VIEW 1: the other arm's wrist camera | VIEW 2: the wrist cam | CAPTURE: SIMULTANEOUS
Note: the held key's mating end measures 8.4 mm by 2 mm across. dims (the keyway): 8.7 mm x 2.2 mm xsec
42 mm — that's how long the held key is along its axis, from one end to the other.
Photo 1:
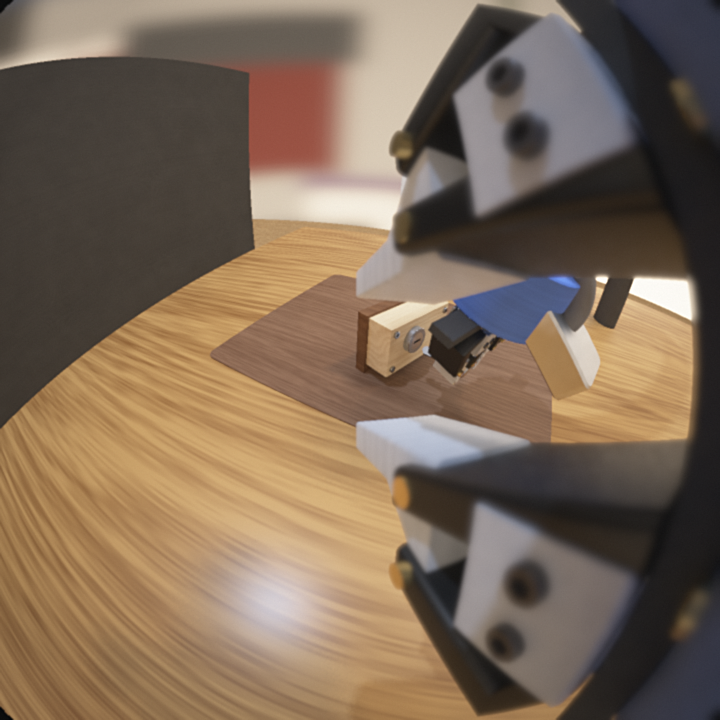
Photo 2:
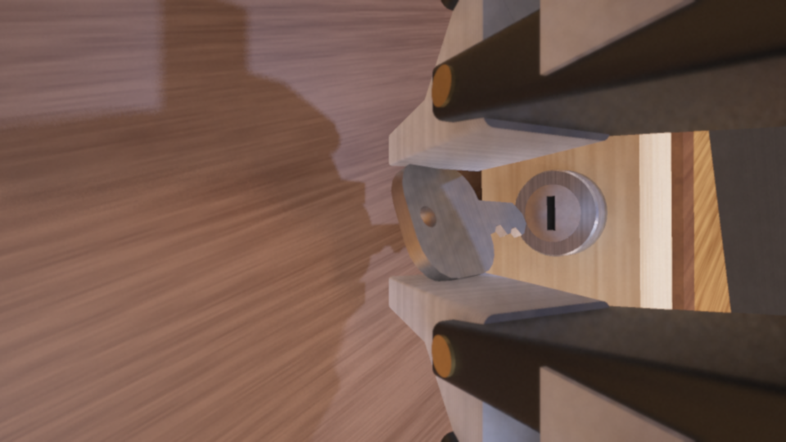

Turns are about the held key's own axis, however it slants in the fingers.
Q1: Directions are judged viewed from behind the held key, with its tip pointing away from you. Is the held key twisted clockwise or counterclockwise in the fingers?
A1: counterclockwise
